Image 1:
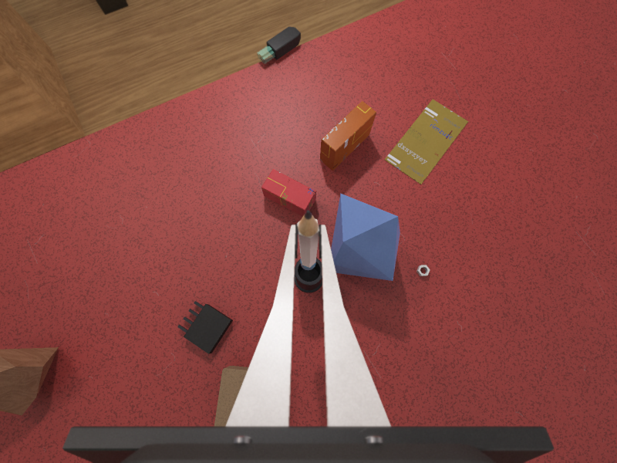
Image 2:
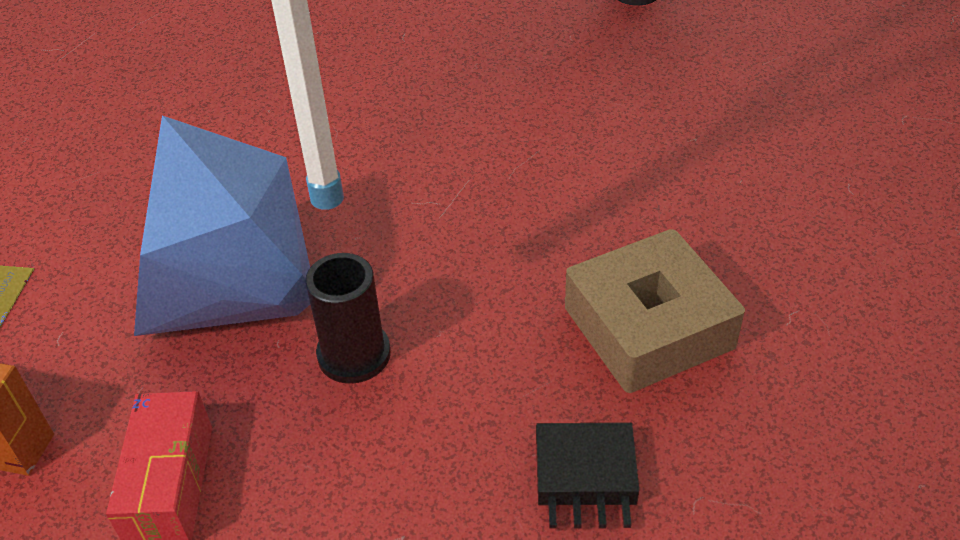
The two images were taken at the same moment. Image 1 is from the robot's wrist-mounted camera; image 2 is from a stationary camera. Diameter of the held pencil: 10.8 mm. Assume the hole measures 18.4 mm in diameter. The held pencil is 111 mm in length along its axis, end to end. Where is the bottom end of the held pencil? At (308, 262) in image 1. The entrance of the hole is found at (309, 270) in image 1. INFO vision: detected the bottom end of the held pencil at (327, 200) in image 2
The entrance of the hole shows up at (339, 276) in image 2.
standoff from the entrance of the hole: 36 mm

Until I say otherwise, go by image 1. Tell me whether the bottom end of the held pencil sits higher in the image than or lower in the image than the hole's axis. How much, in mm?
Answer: lower, 1 mm
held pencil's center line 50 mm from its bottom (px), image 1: (308, 246)

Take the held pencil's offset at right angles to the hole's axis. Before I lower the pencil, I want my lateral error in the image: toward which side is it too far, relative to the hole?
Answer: The left.
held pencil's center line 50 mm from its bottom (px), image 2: (303, 72)

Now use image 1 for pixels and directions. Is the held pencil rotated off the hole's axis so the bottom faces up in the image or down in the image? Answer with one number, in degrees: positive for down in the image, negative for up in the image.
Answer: 0.1
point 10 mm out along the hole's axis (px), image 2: (335, 256)
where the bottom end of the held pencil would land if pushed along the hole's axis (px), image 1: (308, 271)
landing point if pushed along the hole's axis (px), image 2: (342, 276)
